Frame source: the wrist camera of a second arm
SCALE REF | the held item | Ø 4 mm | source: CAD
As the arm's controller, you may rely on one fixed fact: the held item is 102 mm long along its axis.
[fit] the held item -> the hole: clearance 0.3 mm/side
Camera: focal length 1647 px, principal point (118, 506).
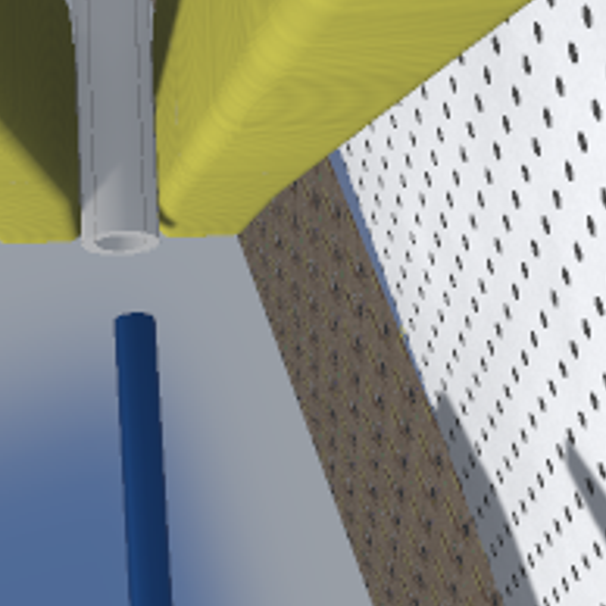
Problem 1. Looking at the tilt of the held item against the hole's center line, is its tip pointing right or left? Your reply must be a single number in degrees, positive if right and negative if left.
-1

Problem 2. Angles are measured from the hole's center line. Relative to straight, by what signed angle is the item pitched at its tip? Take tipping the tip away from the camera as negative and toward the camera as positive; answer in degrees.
-8°

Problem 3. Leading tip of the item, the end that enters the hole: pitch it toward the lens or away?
Toward the lens

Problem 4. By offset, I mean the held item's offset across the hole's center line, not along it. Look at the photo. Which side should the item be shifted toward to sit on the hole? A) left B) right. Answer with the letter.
A

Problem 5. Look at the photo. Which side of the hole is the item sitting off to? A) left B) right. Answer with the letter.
B

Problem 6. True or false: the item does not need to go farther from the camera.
True

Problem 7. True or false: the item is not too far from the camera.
False

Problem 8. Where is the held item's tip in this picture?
(134, 320)

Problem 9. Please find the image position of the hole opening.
(120, 243)

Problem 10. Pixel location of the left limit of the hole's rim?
(95, 244)

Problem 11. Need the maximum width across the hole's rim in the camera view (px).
50 px

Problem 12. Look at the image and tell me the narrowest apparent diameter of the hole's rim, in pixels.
15 px

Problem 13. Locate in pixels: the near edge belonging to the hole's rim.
(120, 235)

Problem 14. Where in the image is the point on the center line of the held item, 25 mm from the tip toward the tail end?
(148, 571)

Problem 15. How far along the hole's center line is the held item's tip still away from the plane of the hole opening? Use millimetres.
5.1 mm

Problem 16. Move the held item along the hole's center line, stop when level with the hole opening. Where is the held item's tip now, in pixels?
(132, 269)
